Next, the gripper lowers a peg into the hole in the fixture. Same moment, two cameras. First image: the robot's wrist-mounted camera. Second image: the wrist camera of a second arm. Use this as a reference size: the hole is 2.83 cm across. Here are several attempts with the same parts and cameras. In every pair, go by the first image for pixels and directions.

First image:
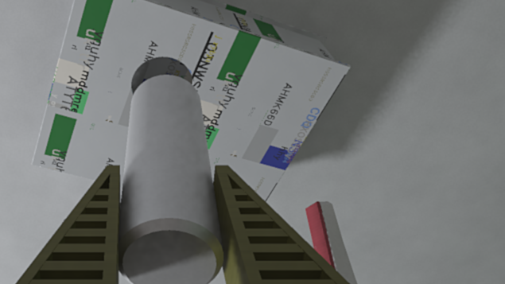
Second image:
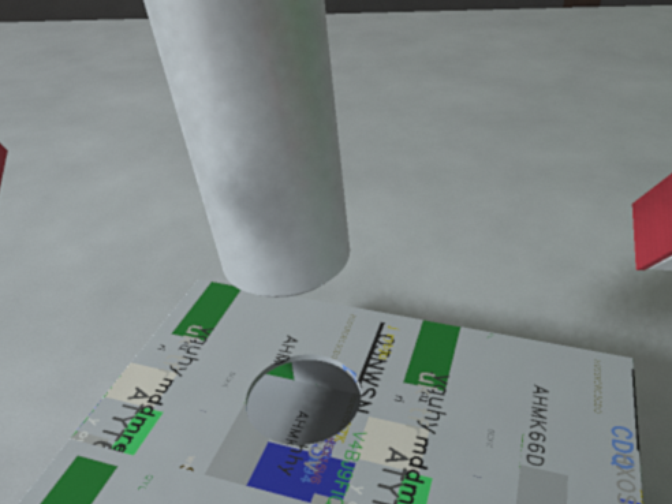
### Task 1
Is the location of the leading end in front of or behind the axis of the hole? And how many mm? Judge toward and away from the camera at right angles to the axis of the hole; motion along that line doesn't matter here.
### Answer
in front, 9 mm
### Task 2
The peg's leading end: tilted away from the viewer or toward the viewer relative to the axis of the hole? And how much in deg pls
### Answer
away, 2°

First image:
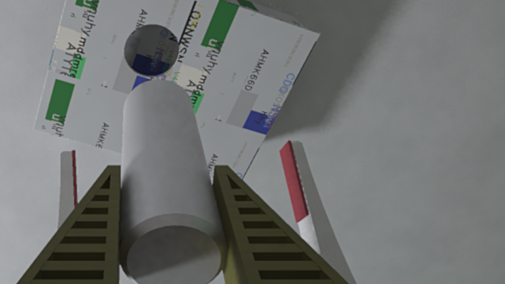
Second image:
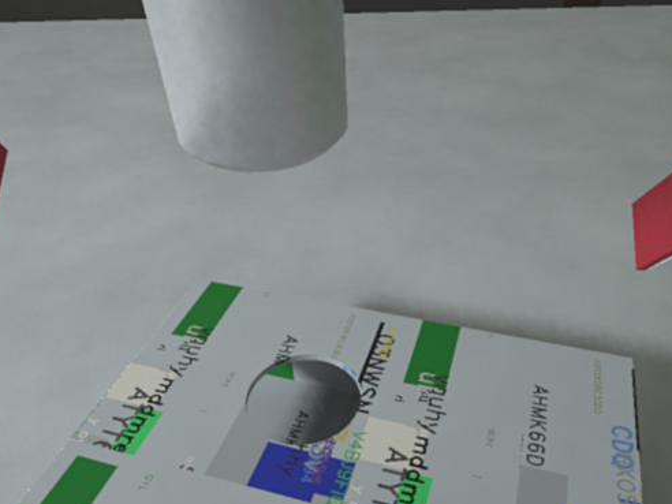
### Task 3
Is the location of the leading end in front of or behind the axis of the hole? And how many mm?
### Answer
0 mm
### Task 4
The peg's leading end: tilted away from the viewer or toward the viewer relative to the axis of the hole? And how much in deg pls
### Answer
0°
